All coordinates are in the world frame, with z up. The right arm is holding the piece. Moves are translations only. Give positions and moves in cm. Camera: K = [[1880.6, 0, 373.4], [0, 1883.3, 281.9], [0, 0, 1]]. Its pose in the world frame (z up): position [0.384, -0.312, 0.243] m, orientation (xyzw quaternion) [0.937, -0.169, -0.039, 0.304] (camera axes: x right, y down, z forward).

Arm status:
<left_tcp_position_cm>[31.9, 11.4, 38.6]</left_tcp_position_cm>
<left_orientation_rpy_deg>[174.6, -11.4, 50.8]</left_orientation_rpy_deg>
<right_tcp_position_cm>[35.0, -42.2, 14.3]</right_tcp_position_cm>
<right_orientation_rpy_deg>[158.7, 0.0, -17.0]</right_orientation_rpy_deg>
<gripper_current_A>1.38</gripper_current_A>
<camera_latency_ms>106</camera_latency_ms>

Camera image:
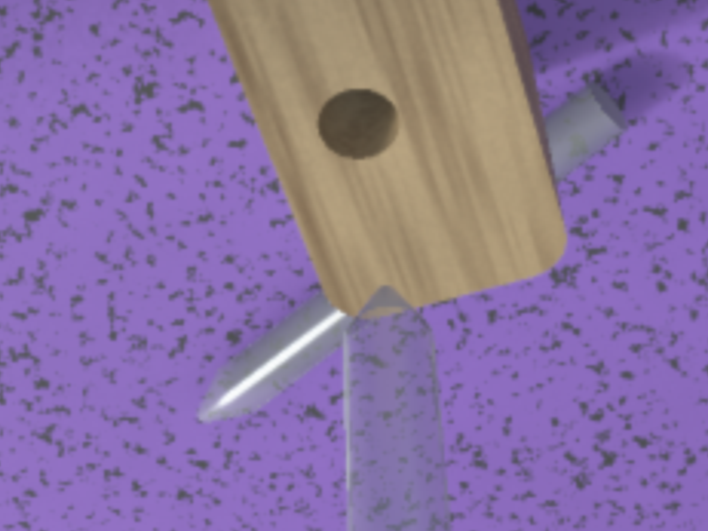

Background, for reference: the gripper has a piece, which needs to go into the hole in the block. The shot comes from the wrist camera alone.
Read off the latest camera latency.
106 ms

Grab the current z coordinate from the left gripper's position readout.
38.6

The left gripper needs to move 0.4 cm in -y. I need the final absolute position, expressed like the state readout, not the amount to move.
[31.9, 11.0, 38.6]

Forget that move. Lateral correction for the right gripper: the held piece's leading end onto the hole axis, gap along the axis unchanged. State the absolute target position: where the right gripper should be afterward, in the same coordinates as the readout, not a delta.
[34.7, -42.4, 14.3]
